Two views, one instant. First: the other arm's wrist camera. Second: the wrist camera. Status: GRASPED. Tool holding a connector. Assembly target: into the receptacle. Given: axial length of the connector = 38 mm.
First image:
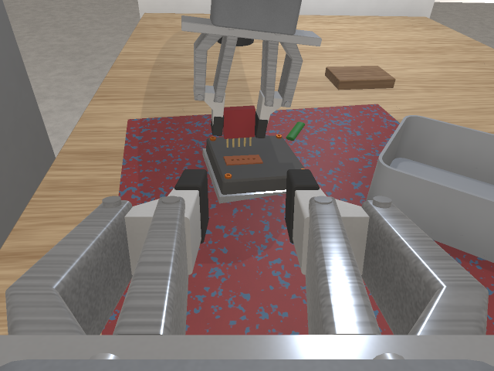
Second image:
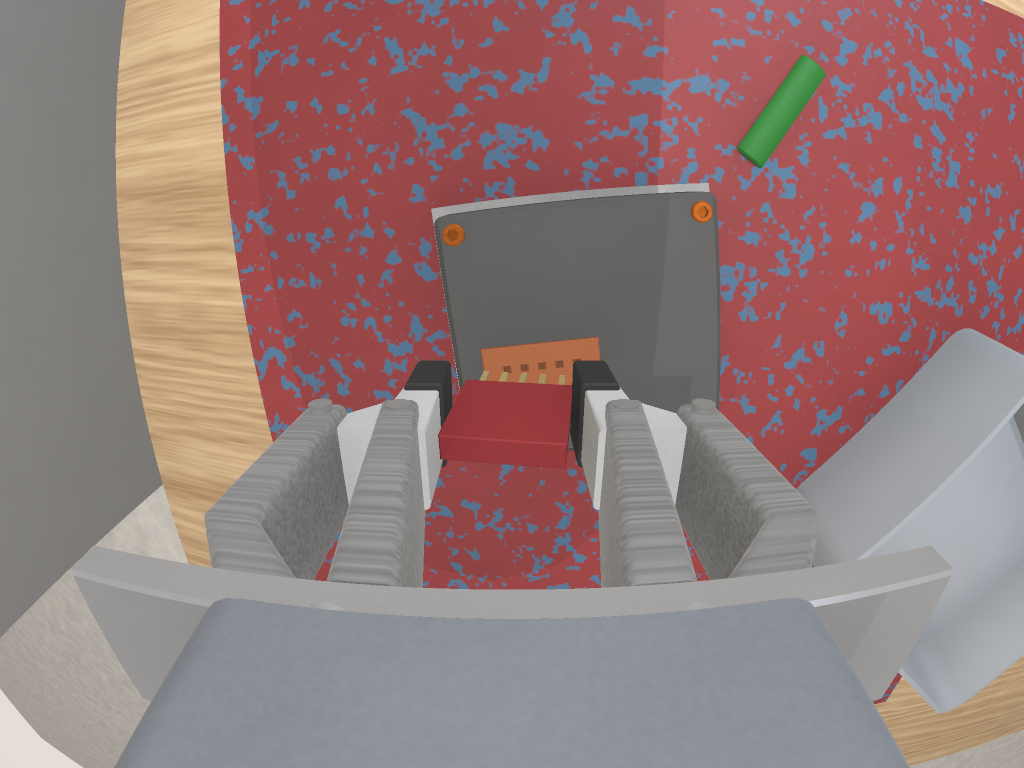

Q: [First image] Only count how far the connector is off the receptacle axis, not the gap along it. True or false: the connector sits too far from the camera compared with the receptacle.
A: True

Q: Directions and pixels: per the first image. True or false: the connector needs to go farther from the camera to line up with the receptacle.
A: False

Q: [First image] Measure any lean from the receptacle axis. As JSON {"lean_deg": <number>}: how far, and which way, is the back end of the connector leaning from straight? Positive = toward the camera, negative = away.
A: {"lean_deg": 5.5}

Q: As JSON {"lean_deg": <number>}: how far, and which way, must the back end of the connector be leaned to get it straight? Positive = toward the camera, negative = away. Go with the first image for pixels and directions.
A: {"lean_deg": -5.5}

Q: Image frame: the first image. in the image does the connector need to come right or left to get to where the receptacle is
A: right

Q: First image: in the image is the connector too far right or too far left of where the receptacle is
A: too far left

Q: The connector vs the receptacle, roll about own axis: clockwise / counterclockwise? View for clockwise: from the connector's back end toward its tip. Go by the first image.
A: clockwise

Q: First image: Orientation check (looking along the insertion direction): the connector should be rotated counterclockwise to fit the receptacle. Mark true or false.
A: True

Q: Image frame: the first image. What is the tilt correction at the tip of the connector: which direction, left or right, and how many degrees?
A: Left, 5.3°

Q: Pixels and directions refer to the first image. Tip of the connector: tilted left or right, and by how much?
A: Right by 5.3°
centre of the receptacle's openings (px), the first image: (243, 159)
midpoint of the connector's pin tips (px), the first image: (238, 146)
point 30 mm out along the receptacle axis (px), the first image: (247, 129)
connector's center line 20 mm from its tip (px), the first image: (239, 126)
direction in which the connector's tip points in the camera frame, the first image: [-0.02, 0.76, 0.65]
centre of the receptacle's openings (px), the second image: (541, 366)
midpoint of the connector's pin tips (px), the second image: (524, 375)
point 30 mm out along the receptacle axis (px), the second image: (544, 408)
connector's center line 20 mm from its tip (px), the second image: (513, 411)
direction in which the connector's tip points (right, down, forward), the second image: [0.14, -0.43, 0.89]
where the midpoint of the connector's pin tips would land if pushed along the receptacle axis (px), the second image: (524, 360)
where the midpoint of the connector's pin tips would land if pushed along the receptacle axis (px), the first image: (237, 158)
